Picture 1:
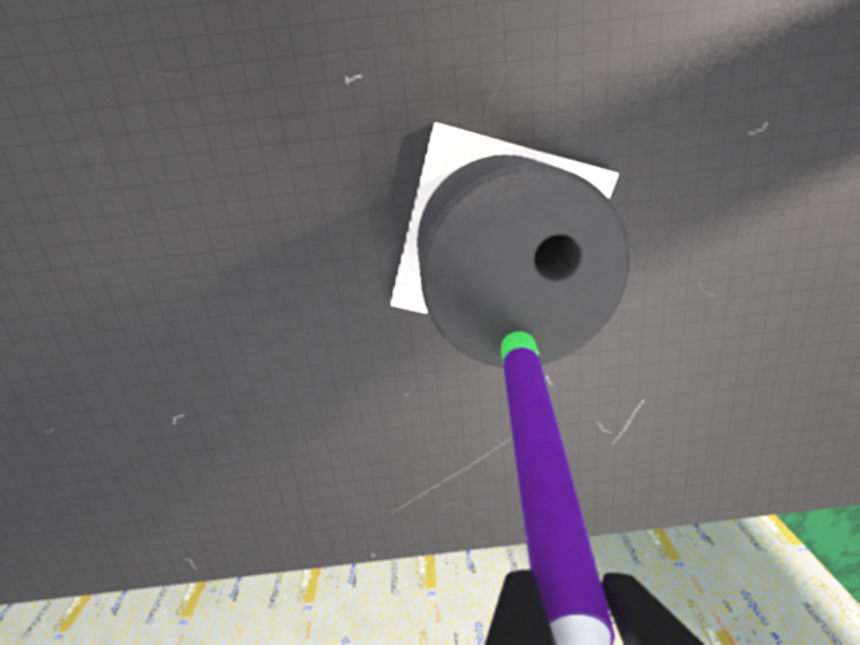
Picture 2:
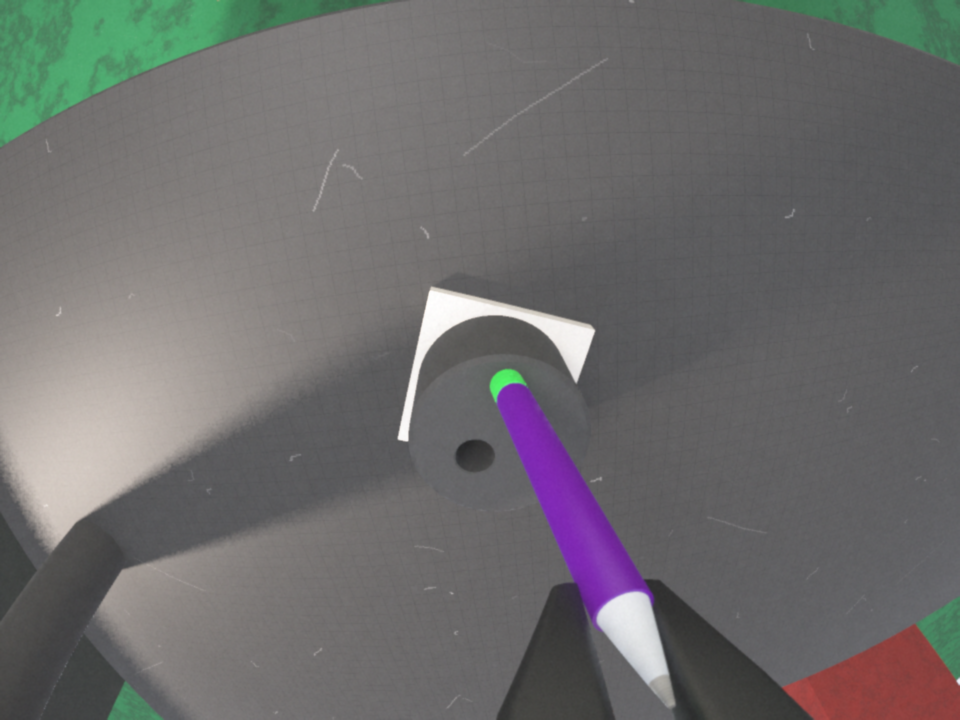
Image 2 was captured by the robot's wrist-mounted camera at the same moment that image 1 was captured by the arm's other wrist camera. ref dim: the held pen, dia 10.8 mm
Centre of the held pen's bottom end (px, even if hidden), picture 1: (518, 346)
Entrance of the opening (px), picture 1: (557, 258)
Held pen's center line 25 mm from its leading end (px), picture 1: (526, 387)
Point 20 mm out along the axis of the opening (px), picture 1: (579, 278)
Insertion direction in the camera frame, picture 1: [-0.05, -0.38, 0.92]
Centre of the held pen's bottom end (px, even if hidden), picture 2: (506, 383)
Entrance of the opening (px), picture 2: (475, 457)
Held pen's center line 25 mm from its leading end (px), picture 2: (524, 419)
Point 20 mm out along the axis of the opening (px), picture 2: (477, 492)
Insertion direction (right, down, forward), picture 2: [-0.05, -0.38, 0.92]
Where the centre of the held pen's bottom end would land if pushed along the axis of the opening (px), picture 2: (506, 383)
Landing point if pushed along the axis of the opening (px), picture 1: (517, 345)

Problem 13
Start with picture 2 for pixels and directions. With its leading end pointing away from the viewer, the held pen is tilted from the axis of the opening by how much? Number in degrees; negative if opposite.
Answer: 1

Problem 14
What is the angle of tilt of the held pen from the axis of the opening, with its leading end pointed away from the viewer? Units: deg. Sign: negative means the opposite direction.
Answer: 1

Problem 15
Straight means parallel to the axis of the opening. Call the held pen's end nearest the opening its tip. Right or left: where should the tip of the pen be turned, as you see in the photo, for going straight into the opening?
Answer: right

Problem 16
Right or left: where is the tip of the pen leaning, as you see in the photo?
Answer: left

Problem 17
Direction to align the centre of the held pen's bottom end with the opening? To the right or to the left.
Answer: Left

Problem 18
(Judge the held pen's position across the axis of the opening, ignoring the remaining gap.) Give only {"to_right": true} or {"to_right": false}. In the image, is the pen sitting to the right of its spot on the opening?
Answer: {"to_right": true}

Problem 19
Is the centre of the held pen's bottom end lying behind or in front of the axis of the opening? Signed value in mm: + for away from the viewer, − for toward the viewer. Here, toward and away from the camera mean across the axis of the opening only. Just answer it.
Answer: -26.9

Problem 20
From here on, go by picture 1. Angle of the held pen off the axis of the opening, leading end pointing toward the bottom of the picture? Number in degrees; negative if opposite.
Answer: -1

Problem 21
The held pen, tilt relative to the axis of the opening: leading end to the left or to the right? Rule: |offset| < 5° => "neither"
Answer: Right
